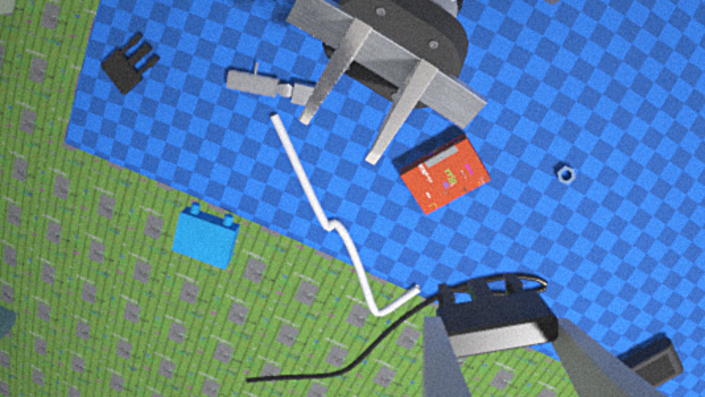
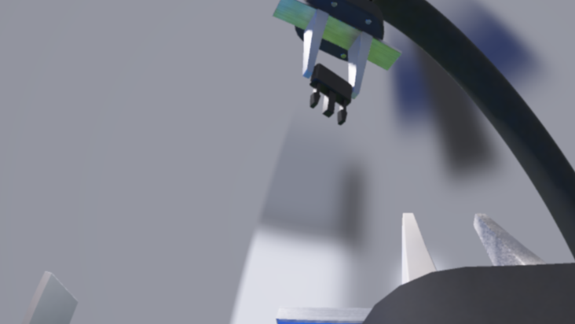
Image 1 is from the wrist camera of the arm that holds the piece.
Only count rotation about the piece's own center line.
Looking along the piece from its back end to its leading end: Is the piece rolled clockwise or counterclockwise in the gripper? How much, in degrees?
10 degrees counterclockwise
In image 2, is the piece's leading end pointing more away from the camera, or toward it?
toward
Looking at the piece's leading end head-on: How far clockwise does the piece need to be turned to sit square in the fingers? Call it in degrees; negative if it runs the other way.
-10
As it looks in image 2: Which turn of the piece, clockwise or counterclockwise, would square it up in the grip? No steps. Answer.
counterclockwise
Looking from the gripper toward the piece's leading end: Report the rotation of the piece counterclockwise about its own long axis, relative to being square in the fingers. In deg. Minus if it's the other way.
10
